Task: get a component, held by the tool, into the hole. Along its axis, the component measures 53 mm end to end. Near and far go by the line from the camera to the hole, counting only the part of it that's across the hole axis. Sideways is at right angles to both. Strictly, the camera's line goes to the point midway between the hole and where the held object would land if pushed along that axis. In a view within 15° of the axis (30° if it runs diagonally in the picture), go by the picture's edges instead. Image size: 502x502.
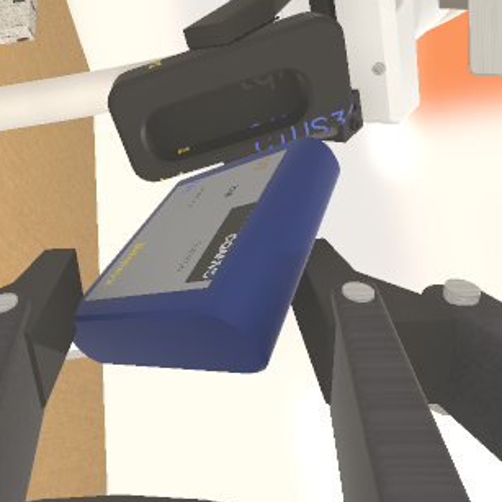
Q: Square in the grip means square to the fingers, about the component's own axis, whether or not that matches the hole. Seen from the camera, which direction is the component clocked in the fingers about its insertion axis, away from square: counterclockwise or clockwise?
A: counterclockwise
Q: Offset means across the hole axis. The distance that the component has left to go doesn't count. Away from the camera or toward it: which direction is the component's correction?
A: Toward the camera.
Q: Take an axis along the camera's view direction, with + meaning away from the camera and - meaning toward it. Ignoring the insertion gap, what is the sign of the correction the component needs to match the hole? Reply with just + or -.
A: -
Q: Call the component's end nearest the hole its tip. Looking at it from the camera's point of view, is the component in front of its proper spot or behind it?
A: behind
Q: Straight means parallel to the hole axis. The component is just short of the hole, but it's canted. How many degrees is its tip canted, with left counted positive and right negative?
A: -32°
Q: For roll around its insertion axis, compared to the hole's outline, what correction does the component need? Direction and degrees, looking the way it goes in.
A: Clockwise 18°
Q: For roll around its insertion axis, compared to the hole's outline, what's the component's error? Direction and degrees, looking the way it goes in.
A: Counterclockwise 18°
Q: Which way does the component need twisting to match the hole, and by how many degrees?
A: Clockwise, 18°
